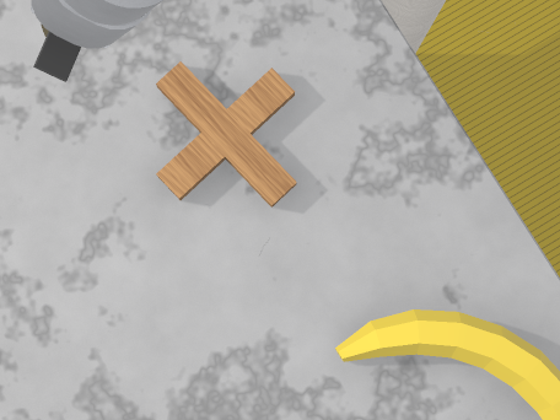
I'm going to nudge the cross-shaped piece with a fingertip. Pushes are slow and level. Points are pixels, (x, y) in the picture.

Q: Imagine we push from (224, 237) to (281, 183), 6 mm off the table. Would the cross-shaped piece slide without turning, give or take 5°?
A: No
